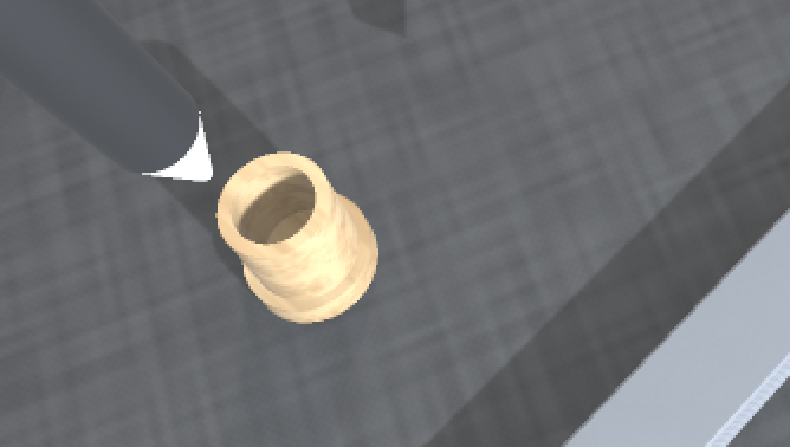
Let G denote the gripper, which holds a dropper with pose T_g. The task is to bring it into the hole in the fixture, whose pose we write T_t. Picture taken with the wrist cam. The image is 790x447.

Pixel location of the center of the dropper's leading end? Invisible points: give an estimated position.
(204, 173)
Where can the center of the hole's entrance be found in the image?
(273, 204)
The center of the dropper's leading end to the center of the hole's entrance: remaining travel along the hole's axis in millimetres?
42.8 mm
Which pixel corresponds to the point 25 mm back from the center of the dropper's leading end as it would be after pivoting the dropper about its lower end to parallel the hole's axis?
(137, 89)
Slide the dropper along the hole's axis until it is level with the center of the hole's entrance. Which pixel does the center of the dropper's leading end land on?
(290, 281)
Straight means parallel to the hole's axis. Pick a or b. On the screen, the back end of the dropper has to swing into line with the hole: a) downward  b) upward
b
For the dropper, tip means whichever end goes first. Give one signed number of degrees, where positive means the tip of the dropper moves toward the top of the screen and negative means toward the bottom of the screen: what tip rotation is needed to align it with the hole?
-8
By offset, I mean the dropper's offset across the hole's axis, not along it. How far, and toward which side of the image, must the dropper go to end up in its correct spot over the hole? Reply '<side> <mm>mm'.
left 5.1mm
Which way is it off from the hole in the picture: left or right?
Right
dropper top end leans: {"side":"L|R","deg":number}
{"side":"R","deg":2}
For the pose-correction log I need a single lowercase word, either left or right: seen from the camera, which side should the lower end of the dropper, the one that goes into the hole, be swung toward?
right
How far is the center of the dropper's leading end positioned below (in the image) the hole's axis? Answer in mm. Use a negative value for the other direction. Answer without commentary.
13.6
